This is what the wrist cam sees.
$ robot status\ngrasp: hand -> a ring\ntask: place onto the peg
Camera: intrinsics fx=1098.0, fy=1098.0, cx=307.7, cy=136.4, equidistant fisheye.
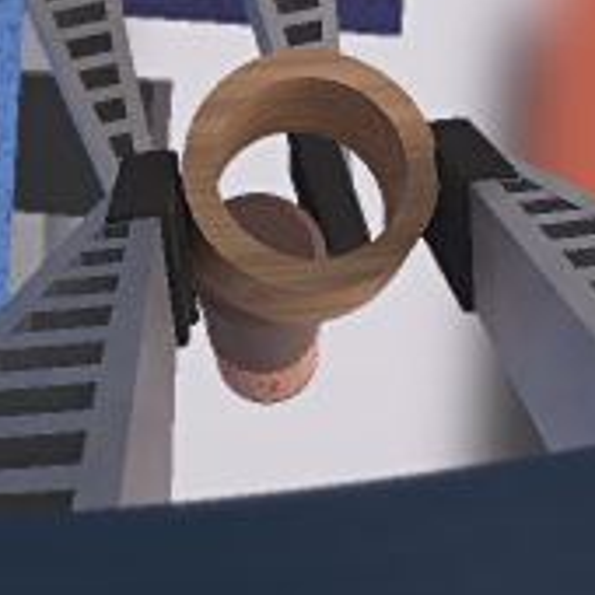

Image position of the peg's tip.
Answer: [256, 255]

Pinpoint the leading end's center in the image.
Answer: [298, 211]

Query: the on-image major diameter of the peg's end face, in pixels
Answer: 117 px

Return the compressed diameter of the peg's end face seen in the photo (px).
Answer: 112 px

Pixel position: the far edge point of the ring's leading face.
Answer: [294, 106]

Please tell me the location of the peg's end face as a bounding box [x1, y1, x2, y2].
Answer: [198, 199, 315, 312]

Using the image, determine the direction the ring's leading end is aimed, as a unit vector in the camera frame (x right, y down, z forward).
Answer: [-0.10, 0.37, 0.92]

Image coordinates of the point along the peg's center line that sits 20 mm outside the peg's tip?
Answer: [253, 219]

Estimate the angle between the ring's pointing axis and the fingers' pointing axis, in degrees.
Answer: 37°

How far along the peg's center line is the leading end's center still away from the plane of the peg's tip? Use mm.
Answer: 22.3 mm

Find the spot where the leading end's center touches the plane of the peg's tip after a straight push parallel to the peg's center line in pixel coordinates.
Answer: [297, 252]

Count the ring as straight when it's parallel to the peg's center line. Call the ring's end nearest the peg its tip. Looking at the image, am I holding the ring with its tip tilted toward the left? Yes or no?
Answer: Yes

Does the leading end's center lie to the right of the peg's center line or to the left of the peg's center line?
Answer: Right
